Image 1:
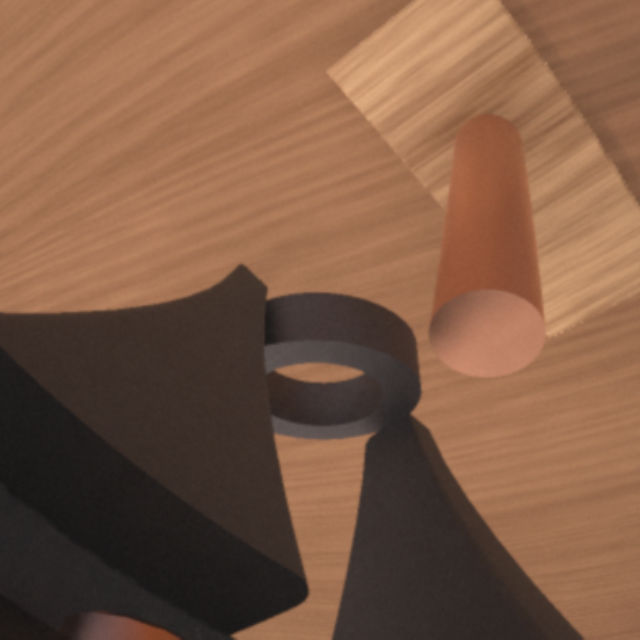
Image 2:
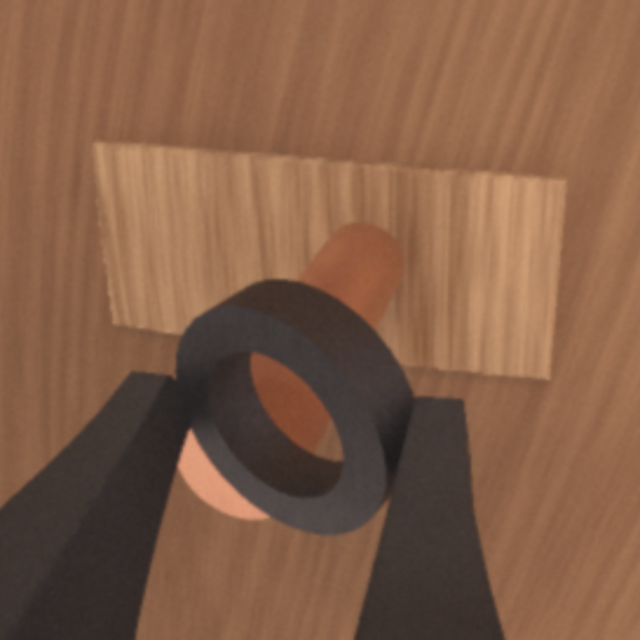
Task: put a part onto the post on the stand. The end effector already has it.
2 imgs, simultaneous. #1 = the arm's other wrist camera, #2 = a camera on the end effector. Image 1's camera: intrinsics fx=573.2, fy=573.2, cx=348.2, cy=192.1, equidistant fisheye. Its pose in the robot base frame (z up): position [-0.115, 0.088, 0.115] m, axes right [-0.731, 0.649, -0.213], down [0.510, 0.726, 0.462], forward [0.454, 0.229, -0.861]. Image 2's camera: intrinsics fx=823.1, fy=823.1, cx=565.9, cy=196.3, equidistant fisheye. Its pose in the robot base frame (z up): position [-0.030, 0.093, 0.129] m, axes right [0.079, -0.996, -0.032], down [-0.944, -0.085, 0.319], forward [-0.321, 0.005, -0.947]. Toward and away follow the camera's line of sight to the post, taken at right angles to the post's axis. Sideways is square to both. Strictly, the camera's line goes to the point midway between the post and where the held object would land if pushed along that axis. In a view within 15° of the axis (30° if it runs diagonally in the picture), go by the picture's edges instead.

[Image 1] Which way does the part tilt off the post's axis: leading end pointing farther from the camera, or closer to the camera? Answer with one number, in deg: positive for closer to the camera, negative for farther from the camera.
12

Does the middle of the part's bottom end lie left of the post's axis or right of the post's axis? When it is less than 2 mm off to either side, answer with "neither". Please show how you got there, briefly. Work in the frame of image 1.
Leading end at (320, 351), post at (487, 336)
Gap along the axis ≈ 5.3 mm
Pushed straight on, it lands at (330, 323)
Its miss has a component of 156.9 px left
Scale that way ≈ 8.05 px/mm
Offset = 156.9 / 8.05 = 19.5 mm
So: Left

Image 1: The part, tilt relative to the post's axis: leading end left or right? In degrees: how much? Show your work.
Leading end at (320, 351)
10 mm back along its center line: (318, 425)
If it were straight, that would be at (297, 413)
The difference has a component of 21.4 px right
At about 9.14 px/mm, that's 21.4 / 9.14 = 2.3 mm
Its back end leans asin(2.3 / 10) = 13° that way, so its leading end points left
So: 13° left

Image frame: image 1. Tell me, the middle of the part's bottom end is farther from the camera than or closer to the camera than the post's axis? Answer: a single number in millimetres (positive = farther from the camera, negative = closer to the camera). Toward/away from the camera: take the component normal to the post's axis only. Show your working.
Image 1: leading end at (320, 351), post at (487, 336)
Image 2: leading end at (313, 393), post at (233, 469)
Let g be the gap along the axis, d the offset away from image 1's camera, and s the offset to the right in image 1
s ≈ -19.5 mm
In image 1 it looks 2.6 mm out along the axis: 0.67 g + 0.73 d + 0.15 s = 2.6
In image 2 it looks -10.1 mm out along the axis: 0.71 g - 0.19 d + 0.68 s = -10.1
Solving: g = 5.2 mm, d = 2.8 mm
So: 2.8
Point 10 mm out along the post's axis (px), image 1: (484, 396)
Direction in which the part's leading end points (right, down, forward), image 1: [-0.01, -0.65, 0.76]
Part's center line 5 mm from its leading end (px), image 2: (281, 420)
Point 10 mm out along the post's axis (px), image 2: (199, 526)
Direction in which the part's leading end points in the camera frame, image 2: [0.33, -0.30, 0.89]
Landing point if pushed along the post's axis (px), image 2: (329, 365)

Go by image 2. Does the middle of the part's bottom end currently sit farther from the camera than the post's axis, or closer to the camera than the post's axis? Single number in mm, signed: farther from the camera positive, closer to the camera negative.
-19.4

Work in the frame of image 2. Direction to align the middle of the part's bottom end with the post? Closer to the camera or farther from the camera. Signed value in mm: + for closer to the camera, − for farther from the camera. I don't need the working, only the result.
-19.4

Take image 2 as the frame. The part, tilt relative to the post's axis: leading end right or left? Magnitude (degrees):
15° right
